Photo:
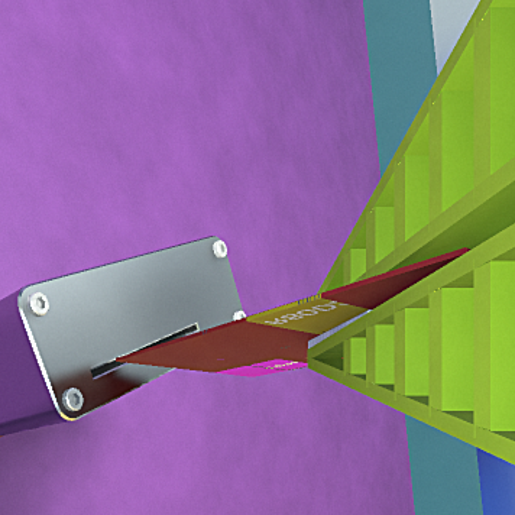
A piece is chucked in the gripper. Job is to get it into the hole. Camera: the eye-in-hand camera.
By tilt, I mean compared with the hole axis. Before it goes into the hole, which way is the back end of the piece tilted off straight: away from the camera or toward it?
The back end is tilted 12° toward the camera.

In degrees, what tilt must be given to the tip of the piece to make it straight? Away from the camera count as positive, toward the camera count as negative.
-12°
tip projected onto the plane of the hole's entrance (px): (165, 374)
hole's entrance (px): (150, 347)
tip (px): (189, 368)

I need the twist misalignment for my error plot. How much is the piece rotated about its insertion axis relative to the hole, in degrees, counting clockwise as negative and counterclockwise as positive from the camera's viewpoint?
-24°
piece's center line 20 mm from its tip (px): (239, 356)

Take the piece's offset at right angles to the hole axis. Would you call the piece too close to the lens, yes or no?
No

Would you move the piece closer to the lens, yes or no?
Yes

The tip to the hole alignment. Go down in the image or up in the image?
up

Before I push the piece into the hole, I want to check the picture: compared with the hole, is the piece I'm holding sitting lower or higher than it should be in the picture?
lower
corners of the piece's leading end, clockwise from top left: (119, 358), (249, 374), (249, 376), (119, 362)
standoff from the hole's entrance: 9.0 mm

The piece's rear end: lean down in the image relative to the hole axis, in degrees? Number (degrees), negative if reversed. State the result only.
0
